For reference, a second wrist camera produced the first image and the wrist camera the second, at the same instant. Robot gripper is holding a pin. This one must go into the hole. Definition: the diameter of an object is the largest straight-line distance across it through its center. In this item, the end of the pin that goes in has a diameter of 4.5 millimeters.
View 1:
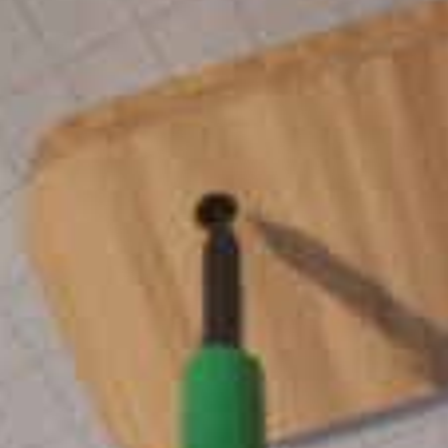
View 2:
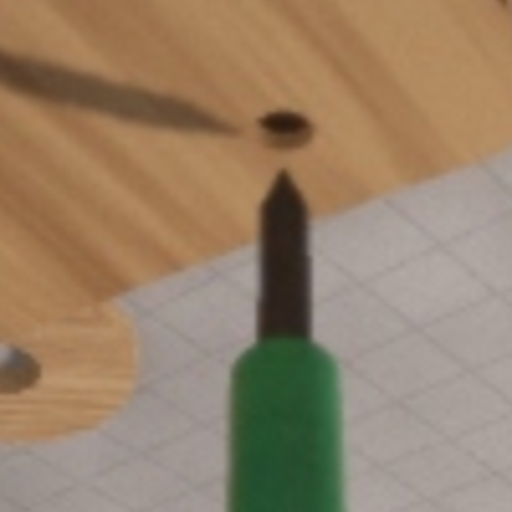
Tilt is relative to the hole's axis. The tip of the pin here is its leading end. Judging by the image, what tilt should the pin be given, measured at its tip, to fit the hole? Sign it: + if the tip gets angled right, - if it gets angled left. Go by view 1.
-7°
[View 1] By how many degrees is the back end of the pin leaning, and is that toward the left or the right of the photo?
7°, toward the left.
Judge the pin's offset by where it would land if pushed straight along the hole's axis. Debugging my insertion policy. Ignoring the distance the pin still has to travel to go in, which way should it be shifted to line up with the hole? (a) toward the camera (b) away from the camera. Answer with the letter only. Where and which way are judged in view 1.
b
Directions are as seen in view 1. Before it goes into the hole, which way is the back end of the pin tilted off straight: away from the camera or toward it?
The back end is tilted 14° away from the camera.
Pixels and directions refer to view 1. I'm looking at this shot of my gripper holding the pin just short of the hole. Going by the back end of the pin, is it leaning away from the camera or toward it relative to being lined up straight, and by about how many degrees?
Away from the camera, 14°
